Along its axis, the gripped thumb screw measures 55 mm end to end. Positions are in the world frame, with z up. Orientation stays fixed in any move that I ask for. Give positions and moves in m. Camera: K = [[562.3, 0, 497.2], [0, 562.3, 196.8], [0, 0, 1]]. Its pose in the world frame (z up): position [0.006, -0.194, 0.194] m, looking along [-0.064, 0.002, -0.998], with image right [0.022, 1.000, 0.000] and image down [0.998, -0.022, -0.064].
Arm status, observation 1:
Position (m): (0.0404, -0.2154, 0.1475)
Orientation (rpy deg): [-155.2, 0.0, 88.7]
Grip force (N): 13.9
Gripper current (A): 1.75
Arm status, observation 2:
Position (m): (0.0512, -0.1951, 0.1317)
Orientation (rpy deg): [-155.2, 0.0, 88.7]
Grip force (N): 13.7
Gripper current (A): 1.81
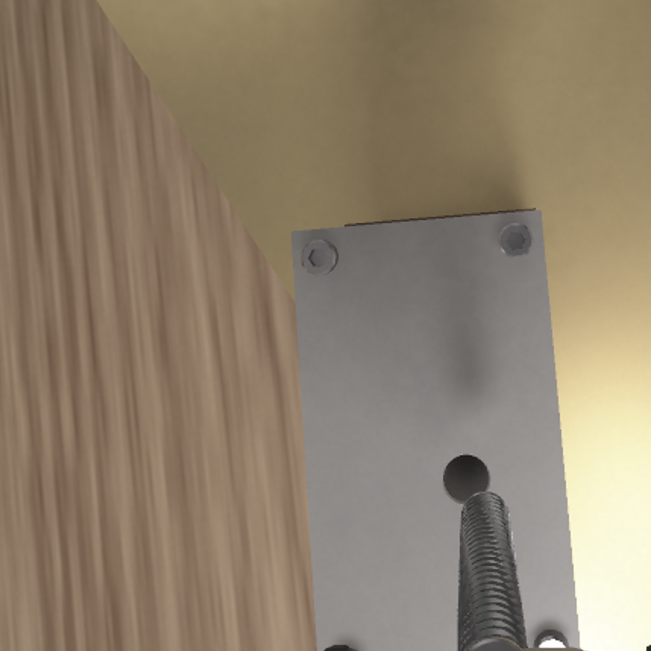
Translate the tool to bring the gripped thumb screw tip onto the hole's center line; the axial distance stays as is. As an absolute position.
(0.0519, -0.1990, 0.1317)
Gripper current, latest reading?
1.81 A
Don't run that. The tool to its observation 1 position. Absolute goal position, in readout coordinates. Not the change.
(0.0404, -0.2154, 0.1475)
